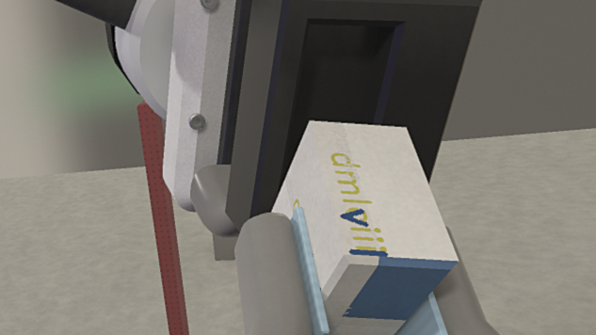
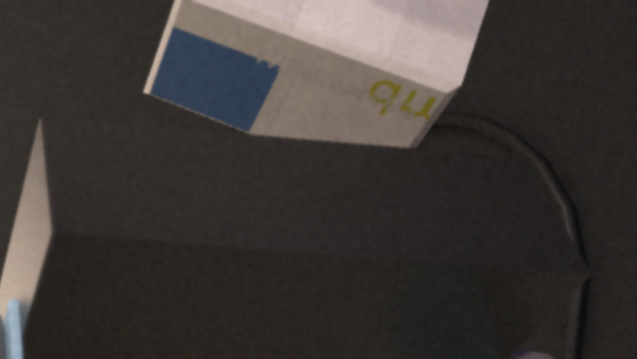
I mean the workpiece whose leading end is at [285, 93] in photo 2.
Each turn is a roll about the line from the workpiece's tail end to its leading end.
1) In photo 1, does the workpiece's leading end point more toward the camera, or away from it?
away

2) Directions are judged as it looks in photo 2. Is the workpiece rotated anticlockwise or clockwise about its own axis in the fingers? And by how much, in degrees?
0°
